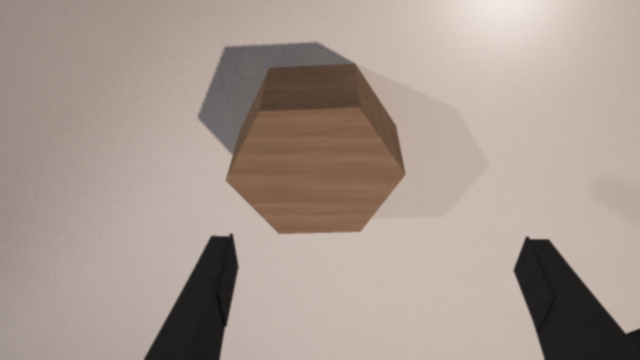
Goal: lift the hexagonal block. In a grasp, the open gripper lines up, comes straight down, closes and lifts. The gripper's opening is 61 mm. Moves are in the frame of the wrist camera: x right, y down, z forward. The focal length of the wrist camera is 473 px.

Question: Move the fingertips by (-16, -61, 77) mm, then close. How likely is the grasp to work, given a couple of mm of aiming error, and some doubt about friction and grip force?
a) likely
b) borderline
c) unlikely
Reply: c

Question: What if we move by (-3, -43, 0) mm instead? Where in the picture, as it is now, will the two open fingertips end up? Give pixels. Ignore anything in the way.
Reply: (222, 53) and (505, 54)

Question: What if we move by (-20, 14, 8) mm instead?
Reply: (155, 305) and (417, 309)

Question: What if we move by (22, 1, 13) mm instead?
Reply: (336, 246) and (589, 249)

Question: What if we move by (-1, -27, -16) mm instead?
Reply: (213, 118) and (550, 120)

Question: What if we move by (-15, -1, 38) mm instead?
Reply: (209, 227) and (414, 229)

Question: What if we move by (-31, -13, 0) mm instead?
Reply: (94, 190) and (375, 192)

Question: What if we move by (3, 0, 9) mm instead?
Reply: (256, 244) and (516, 247)

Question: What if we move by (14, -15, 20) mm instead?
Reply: (302, 180) and (538, 182)
